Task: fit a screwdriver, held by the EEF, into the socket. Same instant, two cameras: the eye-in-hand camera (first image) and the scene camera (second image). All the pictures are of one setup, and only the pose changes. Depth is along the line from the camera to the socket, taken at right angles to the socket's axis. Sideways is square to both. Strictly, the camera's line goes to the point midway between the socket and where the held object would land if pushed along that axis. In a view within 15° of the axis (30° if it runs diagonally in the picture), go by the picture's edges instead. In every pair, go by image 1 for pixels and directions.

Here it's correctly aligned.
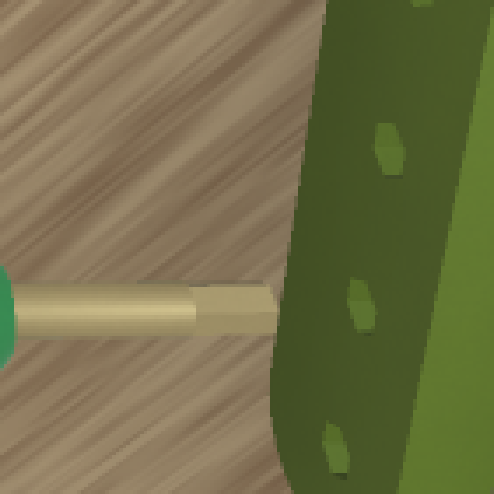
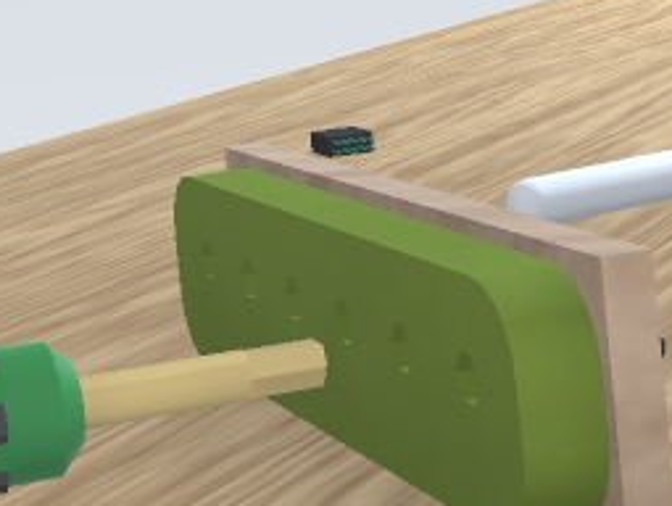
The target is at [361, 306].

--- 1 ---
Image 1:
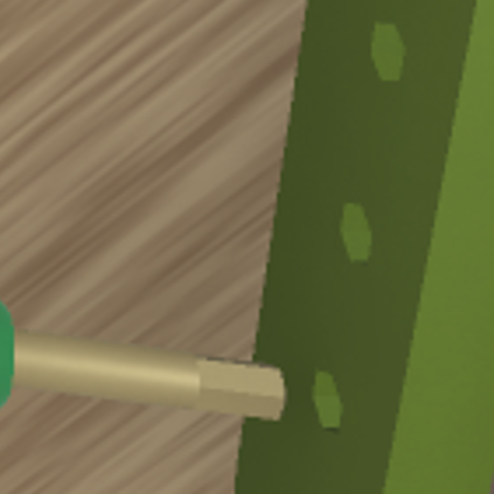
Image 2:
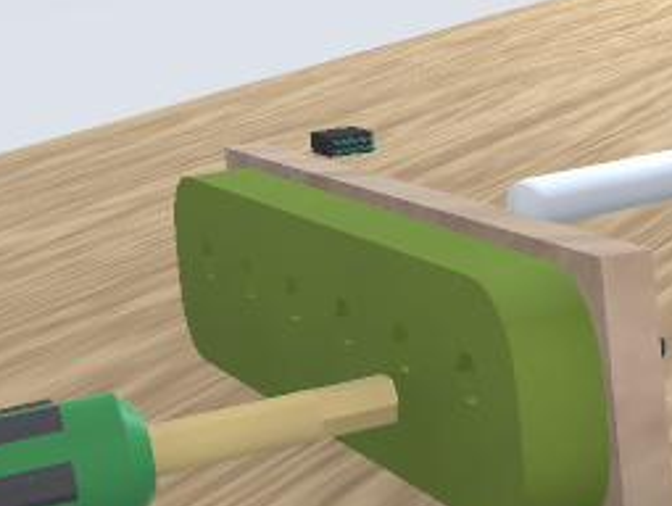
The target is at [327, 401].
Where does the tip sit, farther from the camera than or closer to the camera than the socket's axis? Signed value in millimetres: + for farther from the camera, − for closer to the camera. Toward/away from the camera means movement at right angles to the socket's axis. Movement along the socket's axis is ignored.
6.1
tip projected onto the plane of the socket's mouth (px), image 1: [302, 392]

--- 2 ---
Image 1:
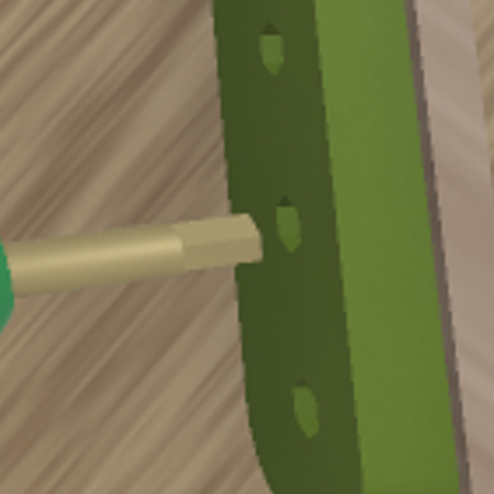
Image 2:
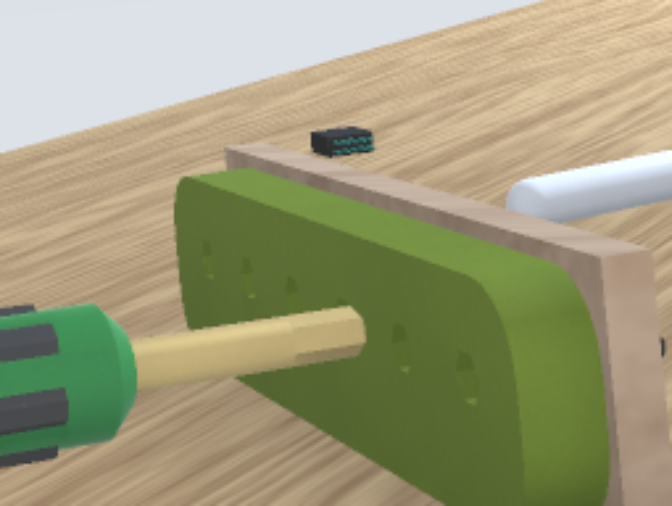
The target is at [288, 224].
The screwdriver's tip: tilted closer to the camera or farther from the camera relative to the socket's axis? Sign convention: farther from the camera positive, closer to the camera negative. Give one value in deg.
1
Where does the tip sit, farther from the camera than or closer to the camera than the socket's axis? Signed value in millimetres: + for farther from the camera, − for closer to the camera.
-3.2
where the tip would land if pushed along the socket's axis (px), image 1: [301, 236]

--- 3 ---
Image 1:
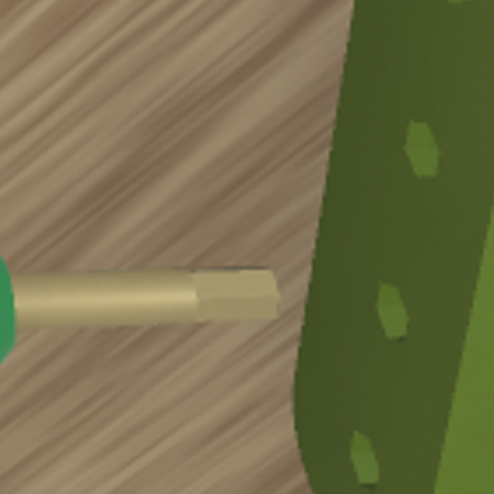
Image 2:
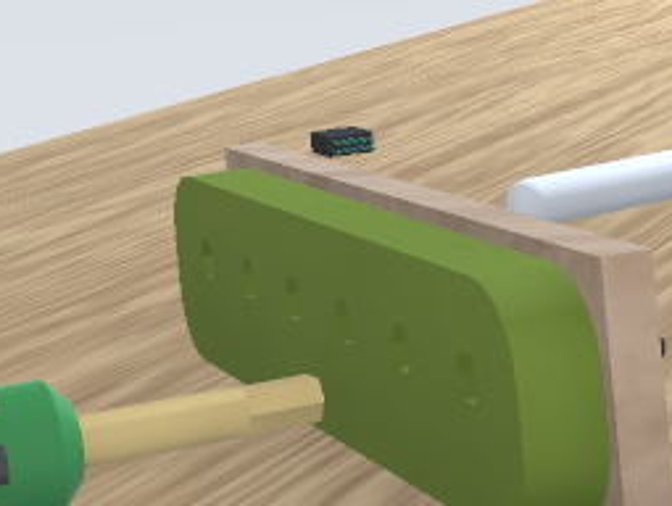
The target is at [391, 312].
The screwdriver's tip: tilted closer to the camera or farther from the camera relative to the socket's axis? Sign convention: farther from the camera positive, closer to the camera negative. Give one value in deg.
-1
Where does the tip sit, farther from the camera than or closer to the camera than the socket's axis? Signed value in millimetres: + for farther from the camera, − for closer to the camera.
3.5
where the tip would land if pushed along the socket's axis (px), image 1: [372, 290]

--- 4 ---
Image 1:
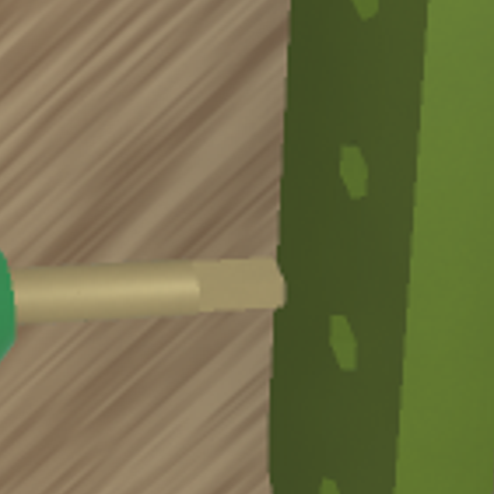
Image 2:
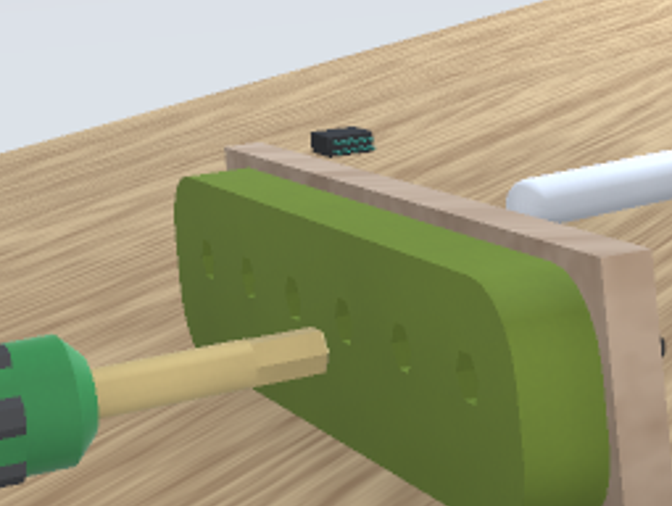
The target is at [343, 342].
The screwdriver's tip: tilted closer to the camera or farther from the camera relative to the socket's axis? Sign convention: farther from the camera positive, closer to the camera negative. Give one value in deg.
-2
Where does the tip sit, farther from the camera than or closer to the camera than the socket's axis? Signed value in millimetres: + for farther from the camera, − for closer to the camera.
-3.8
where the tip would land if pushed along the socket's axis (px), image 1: [346, 280]

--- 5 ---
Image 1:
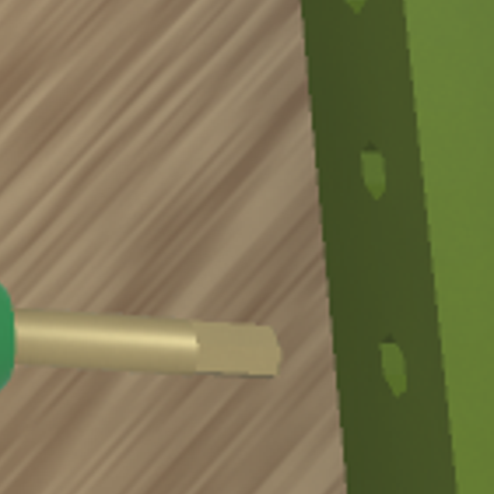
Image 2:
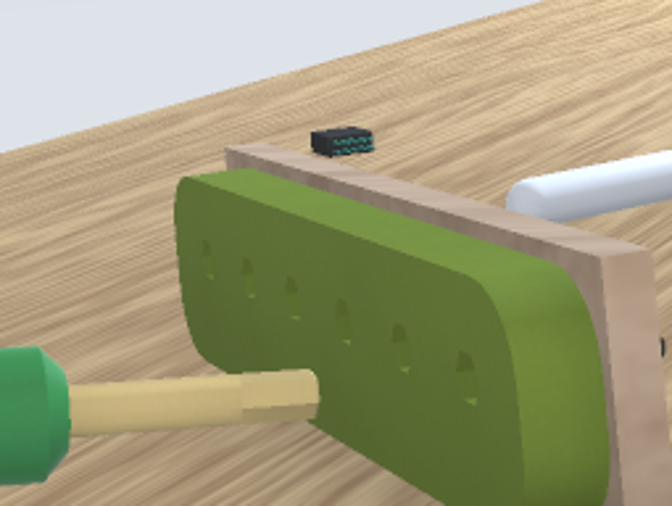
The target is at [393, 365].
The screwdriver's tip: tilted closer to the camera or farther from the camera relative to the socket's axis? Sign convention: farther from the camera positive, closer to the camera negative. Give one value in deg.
6
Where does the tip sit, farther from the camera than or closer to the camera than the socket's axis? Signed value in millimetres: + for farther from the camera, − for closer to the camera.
3.8
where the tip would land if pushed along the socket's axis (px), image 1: [378, 353]
